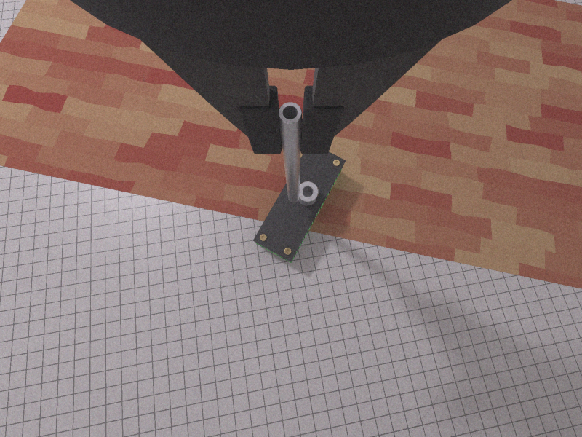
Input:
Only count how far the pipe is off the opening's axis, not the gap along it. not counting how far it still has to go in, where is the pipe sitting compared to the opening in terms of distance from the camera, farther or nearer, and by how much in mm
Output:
nearer, 7.2 mm
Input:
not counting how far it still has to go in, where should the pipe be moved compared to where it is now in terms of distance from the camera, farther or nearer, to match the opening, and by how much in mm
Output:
farther, 7.2 mm
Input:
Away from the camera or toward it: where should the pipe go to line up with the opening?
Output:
Away from it
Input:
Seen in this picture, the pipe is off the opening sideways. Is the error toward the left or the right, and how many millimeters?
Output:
Toward the left, 9.0 mm
